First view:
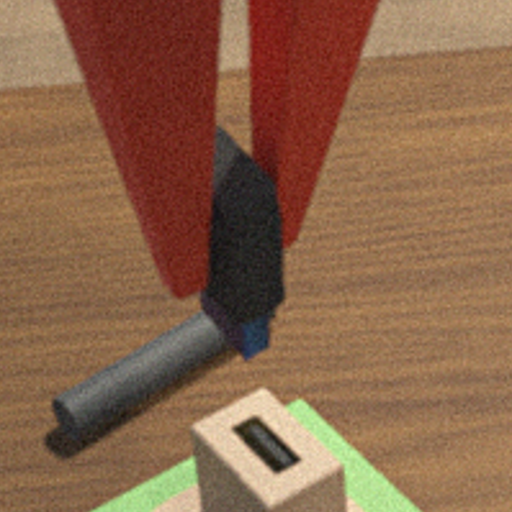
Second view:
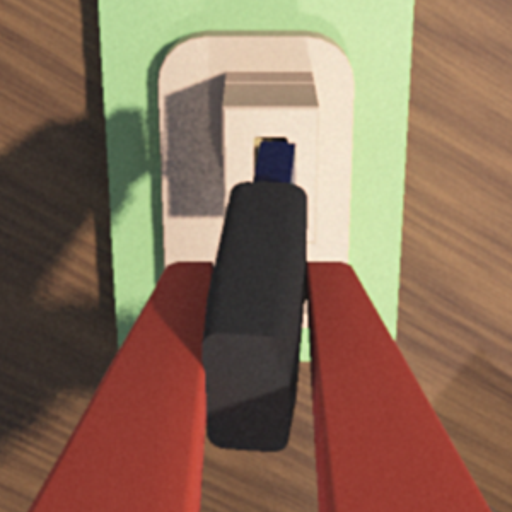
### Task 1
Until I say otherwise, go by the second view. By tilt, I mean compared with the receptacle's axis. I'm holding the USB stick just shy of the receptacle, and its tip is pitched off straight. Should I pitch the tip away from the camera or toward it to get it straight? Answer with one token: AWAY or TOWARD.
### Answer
AWAY
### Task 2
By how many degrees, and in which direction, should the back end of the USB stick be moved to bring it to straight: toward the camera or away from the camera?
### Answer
12°, toward the camera
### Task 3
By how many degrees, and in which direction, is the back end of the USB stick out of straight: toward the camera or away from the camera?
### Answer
12°, away from the camera
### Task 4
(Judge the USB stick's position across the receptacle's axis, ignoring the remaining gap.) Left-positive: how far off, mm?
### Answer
-1 mm
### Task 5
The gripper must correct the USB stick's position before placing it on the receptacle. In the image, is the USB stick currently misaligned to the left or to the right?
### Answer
To the right
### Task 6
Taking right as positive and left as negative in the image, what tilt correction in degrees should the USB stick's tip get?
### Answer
-6°
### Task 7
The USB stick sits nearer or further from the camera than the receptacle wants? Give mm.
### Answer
Nearer, 7 mm.
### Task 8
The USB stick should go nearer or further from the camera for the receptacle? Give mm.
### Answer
Further, 7 mm.
